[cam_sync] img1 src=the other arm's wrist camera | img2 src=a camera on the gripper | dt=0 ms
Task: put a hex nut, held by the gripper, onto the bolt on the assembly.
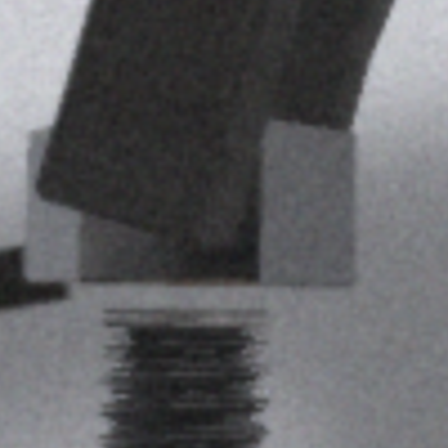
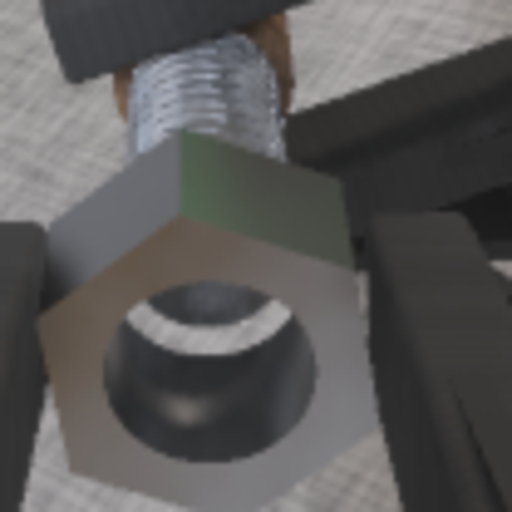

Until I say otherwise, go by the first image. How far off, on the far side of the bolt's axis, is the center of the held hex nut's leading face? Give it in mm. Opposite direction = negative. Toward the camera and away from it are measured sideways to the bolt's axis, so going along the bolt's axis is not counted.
0.0
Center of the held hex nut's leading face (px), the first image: (187, 285)
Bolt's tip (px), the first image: (186, 309)
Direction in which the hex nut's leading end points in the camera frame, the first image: [-0.02, 0.99, -0.15]
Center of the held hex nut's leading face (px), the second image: (207, 271)
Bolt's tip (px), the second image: (207, 257)
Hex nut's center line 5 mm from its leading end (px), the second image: (209, 329)
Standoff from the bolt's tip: 1.3 mm
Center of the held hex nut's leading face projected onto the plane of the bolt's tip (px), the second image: (207, 257)
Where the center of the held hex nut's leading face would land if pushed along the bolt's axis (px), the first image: (186, 309)
